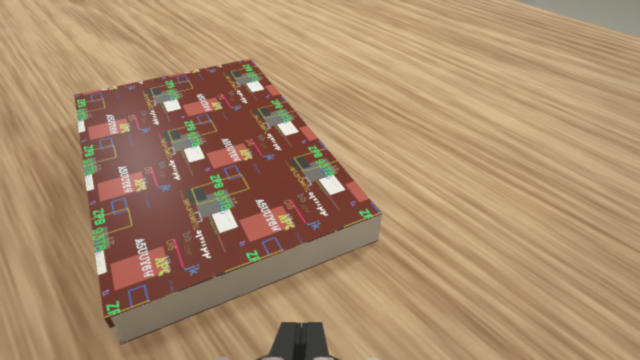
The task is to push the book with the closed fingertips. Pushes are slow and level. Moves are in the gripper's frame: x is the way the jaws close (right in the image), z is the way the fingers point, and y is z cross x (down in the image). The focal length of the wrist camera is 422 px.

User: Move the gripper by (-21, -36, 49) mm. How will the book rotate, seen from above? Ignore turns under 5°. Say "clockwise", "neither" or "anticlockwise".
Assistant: neither

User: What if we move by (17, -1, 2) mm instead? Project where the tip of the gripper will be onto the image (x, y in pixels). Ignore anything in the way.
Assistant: (346, 345)

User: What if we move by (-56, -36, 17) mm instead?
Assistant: (166, 246)

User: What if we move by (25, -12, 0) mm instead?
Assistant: (369, 320)
